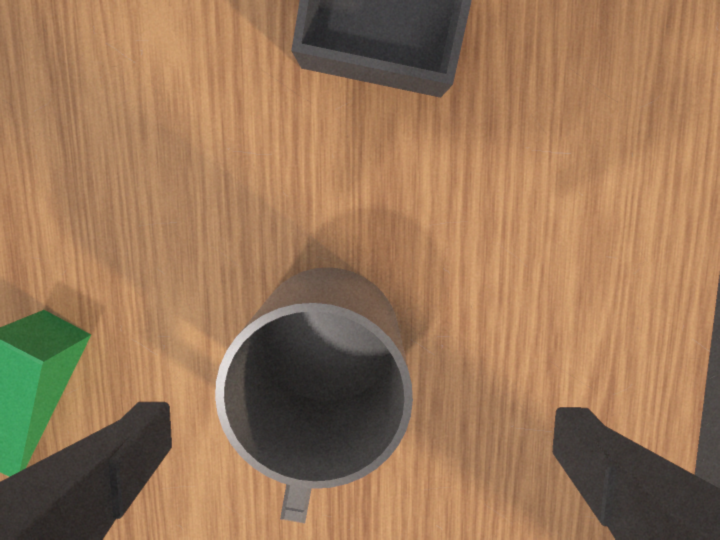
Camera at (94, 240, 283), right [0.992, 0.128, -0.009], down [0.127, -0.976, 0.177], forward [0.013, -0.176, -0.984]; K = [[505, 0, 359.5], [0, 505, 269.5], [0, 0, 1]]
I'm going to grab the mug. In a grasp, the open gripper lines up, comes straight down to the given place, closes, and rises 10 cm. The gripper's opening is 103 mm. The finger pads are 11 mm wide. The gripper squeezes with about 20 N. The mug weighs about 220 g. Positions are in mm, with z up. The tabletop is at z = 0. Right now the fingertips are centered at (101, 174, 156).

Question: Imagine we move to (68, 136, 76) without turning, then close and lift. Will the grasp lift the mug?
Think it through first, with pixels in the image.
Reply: Open fingertips: (159, 408) and (394, 411)
Their height above the table: 76 mm
Way in: a finger hits the mug at (397, 433).
Answer: No
